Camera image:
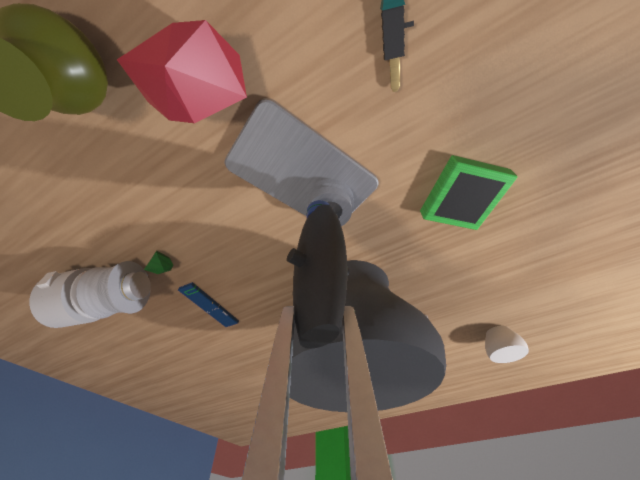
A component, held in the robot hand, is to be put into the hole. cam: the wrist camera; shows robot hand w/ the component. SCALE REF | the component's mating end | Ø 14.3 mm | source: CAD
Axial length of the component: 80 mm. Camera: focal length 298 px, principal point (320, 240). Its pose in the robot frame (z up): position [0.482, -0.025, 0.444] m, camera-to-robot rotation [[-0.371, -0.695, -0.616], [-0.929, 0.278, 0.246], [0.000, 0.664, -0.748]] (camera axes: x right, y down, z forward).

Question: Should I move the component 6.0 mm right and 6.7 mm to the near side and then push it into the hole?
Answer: No. That move goes the wrong way. Shift the component 6.0 mm right and 6.7 mm to the far side. Then push it straight in.
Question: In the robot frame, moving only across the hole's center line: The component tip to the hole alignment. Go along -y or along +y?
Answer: -y
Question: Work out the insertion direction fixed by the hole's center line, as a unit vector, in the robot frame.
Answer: [0.00, 0.00, -1.00]
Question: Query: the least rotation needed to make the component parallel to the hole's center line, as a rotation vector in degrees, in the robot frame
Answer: [0, 0, 0]
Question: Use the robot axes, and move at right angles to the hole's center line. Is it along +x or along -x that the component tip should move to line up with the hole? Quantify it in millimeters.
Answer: -x, 8.4 mm
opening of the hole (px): (329, 212)
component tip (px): (319, 209)
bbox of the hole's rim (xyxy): [317, 201, 342, 221]
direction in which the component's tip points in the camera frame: [0.00, -0.66, 0.75]
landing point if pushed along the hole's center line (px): (319, 203)
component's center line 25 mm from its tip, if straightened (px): (319, 238)
